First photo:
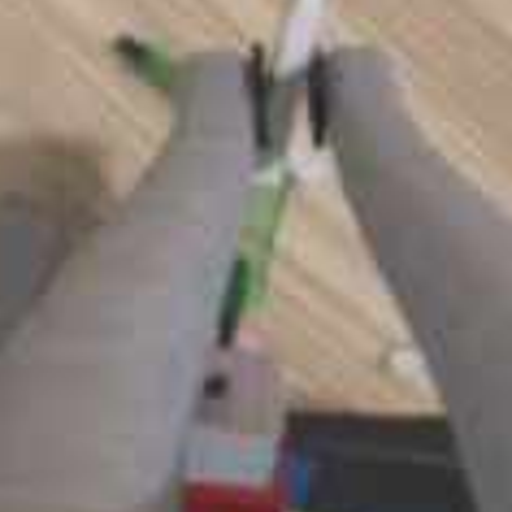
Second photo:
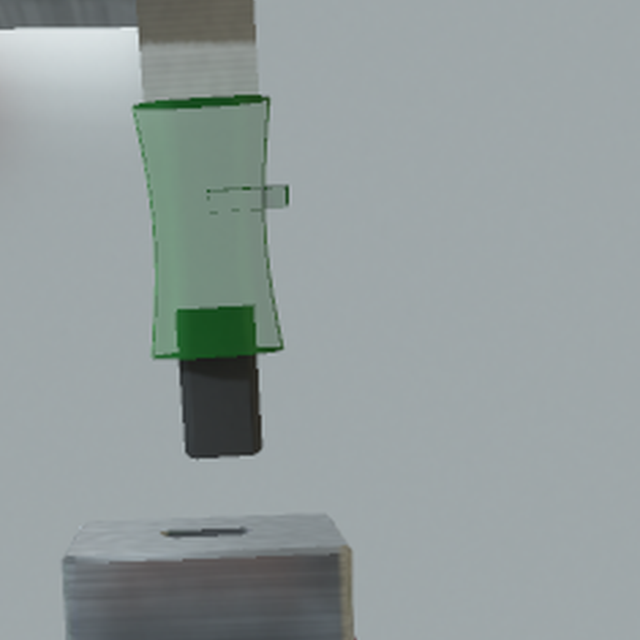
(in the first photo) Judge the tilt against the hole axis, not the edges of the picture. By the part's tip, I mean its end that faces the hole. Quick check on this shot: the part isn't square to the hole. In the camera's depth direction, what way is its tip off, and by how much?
Away from the camera, 2°
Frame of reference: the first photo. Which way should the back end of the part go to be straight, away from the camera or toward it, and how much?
Away from the camera, 2 degrees.
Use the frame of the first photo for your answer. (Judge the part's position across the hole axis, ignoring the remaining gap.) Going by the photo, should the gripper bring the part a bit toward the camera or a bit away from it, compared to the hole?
A bit toward the camera, 1 mm.
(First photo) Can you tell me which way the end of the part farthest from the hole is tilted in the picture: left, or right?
Right
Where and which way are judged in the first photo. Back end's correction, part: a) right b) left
b
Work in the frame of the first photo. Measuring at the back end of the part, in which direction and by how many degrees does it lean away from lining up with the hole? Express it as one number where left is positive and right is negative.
-3°
